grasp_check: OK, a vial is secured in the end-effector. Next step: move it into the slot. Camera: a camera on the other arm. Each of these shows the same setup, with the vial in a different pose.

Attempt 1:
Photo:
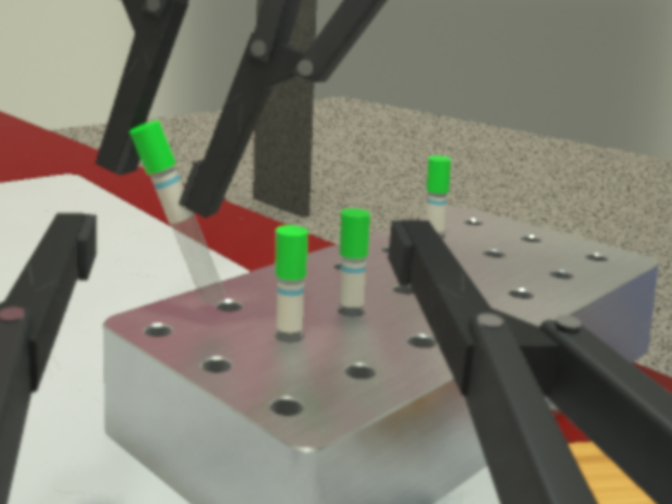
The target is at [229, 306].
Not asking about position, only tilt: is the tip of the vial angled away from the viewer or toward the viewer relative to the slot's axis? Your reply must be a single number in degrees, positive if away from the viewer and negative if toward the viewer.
-1.3

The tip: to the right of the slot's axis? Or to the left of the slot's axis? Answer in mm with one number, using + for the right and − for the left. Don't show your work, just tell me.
-4.4

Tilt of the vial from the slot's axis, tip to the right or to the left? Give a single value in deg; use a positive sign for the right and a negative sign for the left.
21.5

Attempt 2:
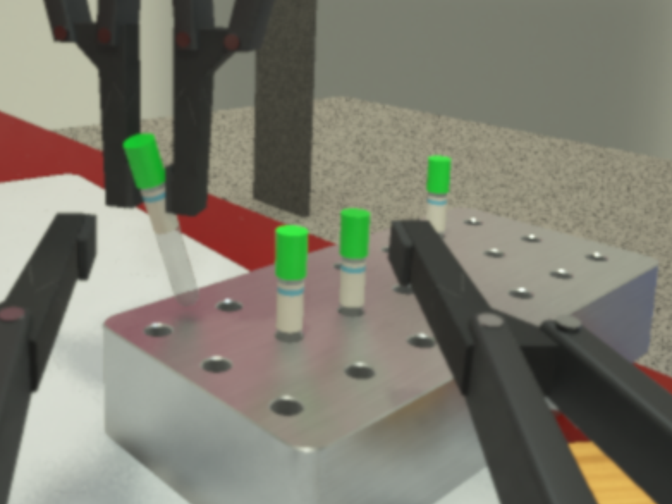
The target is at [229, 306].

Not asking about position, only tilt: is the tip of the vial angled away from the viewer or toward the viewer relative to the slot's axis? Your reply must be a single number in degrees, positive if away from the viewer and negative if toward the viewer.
12.3

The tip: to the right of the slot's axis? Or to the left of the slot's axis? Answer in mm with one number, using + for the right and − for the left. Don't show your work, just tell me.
-13.3

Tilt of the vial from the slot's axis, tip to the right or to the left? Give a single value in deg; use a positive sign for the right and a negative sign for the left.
14.3

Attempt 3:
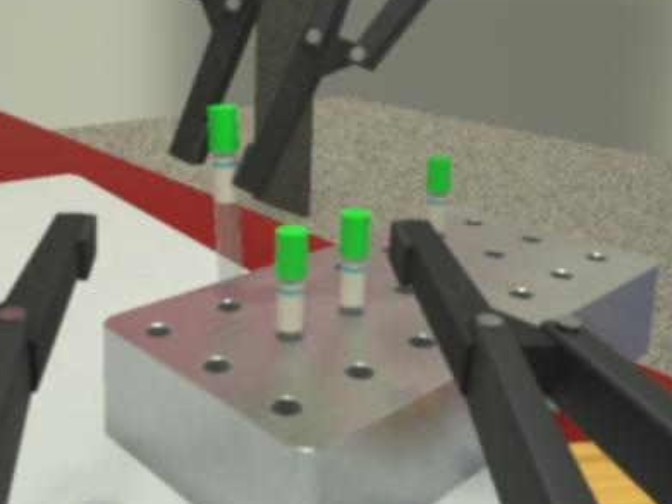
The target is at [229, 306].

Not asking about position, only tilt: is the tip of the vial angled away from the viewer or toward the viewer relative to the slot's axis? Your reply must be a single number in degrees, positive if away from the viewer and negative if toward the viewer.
-1.2

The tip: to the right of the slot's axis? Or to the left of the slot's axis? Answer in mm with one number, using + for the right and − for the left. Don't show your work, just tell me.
0.4

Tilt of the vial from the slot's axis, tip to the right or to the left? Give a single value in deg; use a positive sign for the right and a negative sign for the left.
3.4

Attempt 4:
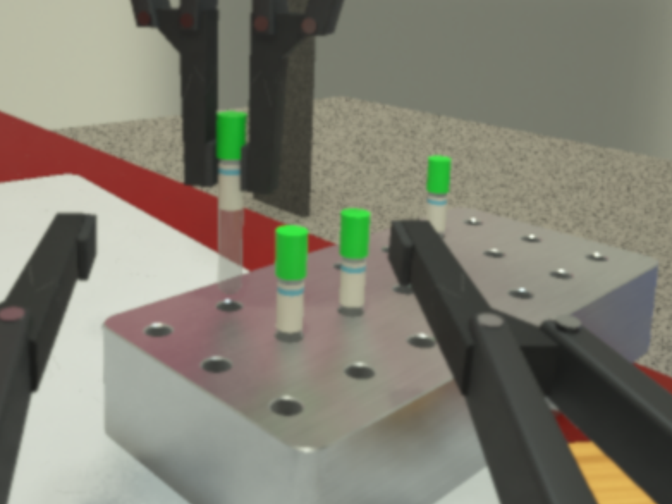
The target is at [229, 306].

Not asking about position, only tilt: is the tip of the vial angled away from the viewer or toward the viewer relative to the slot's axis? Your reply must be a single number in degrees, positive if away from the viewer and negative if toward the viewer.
0.0

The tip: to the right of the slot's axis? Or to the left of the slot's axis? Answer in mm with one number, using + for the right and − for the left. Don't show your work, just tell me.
0.0

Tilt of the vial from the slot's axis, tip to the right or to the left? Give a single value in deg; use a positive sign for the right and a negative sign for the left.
0.0

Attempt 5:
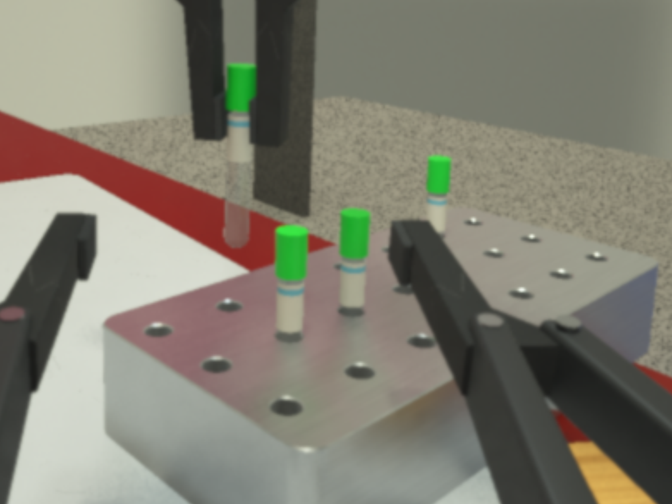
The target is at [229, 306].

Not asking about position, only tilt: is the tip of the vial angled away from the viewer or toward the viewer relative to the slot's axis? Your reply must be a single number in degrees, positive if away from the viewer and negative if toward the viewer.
0.4

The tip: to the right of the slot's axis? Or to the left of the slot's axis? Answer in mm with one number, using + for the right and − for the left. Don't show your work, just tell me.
2.0

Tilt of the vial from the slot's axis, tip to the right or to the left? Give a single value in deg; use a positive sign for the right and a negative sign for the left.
-0.9

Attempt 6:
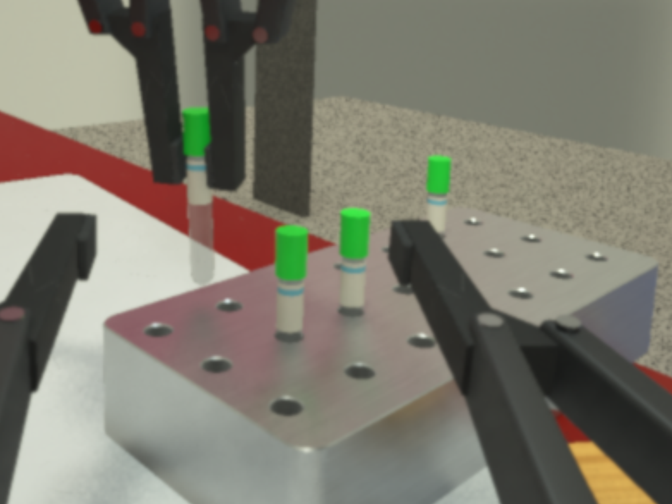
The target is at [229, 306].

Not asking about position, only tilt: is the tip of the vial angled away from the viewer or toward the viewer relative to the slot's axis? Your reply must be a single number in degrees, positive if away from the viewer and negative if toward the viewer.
3.4

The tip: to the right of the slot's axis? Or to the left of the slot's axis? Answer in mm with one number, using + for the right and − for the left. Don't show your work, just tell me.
-9.2

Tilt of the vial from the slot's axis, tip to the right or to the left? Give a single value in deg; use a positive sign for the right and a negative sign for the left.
2.0

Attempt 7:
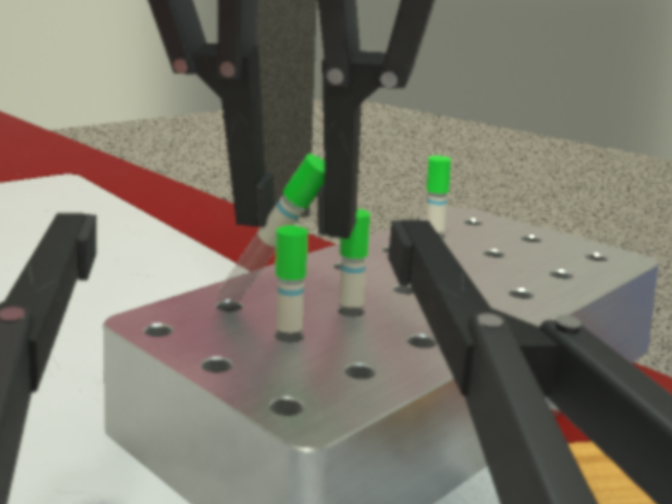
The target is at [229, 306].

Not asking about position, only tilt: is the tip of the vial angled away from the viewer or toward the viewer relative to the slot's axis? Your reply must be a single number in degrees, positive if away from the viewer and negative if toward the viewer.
14.4

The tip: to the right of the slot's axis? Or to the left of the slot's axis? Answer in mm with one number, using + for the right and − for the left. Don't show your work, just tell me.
-2.1

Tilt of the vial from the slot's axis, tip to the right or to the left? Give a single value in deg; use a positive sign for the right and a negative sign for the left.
-28.8
